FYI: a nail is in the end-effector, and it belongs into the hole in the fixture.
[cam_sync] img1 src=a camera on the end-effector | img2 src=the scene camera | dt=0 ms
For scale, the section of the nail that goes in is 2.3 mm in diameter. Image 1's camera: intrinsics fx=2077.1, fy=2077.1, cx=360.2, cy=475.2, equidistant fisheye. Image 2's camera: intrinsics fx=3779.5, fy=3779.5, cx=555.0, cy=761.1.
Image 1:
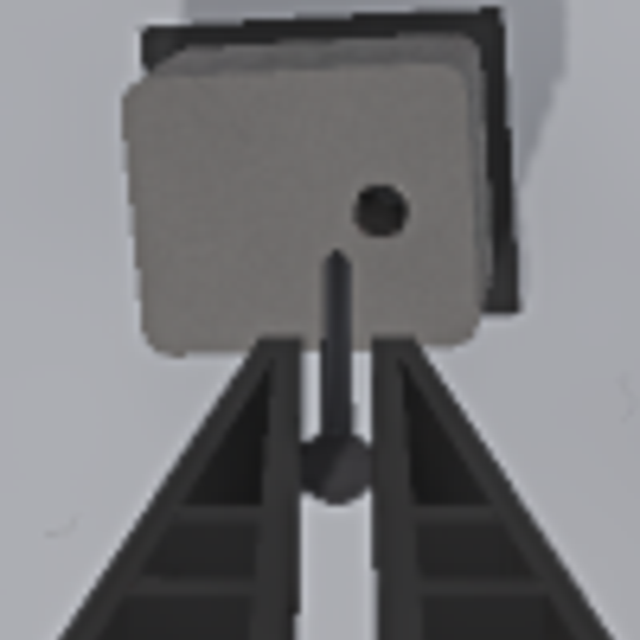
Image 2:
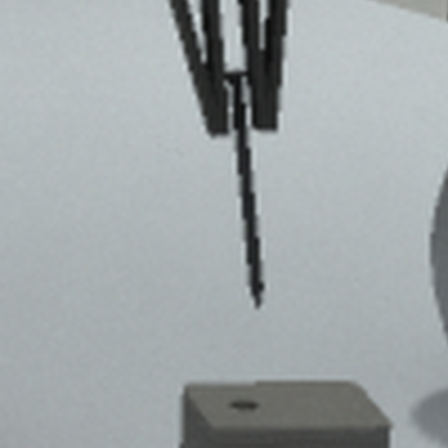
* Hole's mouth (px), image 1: x=380, y=211
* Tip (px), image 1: x=337, y=251
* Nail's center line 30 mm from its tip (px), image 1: x=336, y=406
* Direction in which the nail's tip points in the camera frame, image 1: [-0.01, -0.45, 0.89]
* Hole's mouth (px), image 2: x=244, y=404
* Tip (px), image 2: x=259, y=309
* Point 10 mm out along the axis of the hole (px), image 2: x=247, y=347
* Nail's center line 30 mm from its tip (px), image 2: x=241, y=130
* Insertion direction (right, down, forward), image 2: [-0.08, 0.92, 0.38]
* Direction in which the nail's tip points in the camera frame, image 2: [0.08, 0.95, 0.29]
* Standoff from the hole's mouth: 17 mm
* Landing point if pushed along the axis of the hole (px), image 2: x=253, y=405
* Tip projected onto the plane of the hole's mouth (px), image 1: x=362, y=207
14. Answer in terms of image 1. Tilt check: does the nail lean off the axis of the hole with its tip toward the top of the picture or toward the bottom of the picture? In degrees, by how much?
Up, 7°
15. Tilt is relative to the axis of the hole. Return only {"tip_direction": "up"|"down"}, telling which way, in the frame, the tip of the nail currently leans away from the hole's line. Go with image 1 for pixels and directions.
{"tip_direction": "up"}
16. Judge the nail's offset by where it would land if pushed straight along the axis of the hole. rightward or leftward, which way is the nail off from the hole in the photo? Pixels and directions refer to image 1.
leftward
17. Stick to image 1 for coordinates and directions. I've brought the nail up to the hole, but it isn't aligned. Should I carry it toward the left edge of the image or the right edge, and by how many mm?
The right edge, 2 mm
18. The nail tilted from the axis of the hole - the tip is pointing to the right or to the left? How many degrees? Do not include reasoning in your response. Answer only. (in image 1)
Left, 8°
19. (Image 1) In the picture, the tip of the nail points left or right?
left
